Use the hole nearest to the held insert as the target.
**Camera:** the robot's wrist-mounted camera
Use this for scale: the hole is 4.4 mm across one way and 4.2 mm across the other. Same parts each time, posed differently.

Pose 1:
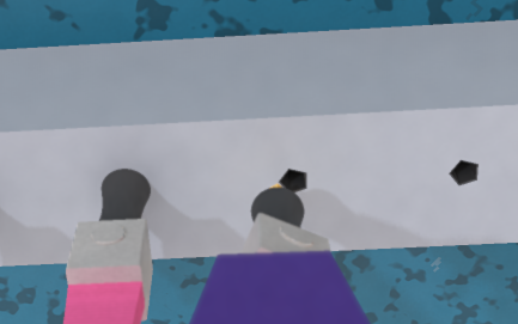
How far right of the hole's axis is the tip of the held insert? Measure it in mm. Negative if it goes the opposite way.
-3

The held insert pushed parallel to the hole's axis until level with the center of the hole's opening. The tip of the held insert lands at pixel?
(275, 182)

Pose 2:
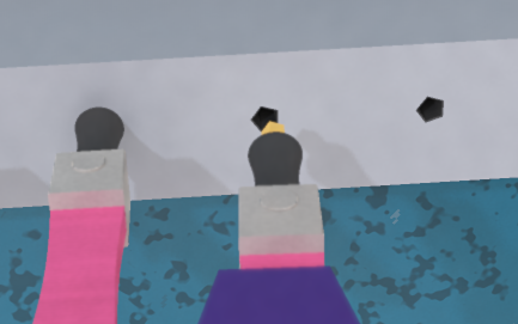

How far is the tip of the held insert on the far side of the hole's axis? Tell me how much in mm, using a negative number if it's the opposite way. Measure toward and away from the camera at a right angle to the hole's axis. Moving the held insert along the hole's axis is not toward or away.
-3

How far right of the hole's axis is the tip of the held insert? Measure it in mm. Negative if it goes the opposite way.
1

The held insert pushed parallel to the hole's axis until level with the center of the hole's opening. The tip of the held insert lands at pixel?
(267, 102)

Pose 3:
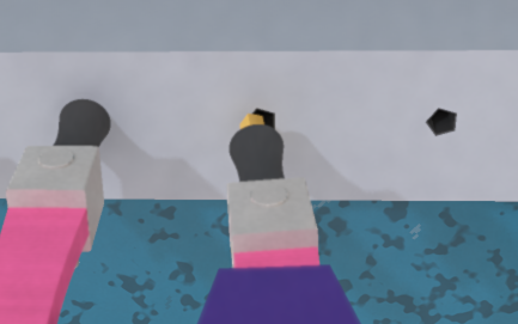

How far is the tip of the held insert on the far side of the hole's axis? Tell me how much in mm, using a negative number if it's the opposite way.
0

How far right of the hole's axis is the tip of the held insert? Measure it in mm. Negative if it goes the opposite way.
-1

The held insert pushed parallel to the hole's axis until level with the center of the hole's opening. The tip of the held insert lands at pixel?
(252, 122)

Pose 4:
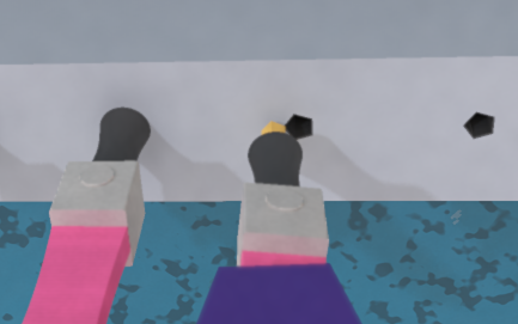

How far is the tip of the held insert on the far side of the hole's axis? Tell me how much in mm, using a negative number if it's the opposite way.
0

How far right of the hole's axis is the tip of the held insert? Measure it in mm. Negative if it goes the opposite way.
-4

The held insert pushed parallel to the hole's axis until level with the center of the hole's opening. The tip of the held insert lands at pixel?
(274, 126)

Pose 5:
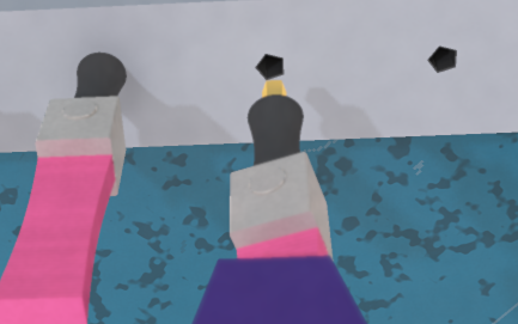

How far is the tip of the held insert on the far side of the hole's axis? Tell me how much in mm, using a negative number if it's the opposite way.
-2

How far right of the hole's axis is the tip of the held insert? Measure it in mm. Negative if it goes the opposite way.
0

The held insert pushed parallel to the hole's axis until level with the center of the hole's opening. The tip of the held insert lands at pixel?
(272, 55)

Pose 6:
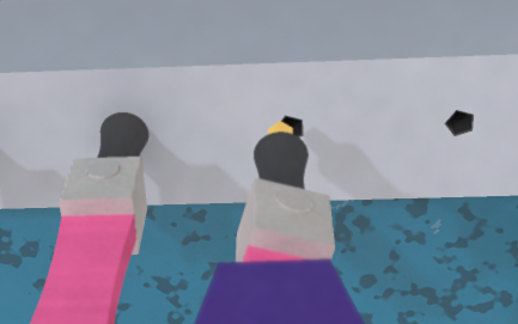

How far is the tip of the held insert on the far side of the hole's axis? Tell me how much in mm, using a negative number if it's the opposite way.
-4

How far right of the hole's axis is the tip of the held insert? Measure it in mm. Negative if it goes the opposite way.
-2

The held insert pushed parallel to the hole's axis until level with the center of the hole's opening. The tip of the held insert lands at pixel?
(279, 106)

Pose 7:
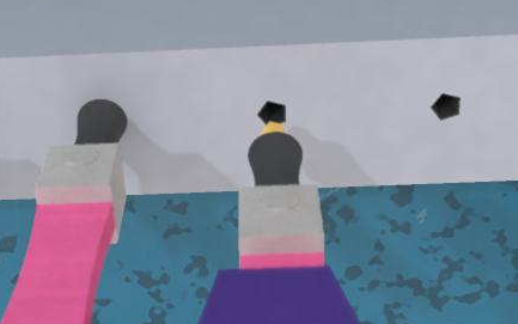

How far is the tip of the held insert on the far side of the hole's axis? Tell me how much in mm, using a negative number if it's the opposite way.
0

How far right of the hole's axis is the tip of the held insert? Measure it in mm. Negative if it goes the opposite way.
0

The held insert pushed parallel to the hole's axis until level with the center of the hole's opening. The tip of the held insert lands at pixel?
(272, 114)

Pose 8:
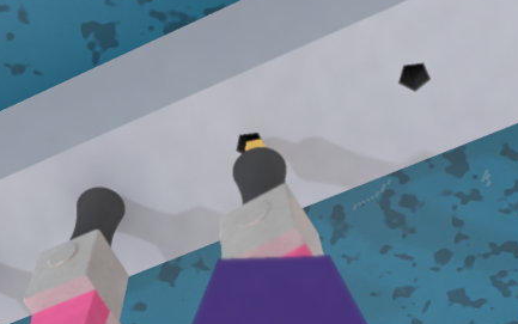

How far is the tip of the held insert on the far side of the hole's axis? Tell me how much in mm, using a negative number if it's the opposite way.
-1

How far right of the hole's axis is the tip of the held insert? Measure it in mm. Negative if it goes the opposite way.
1

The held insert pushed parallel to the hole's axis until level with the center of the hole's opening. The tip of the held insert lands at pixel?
(256, 141)
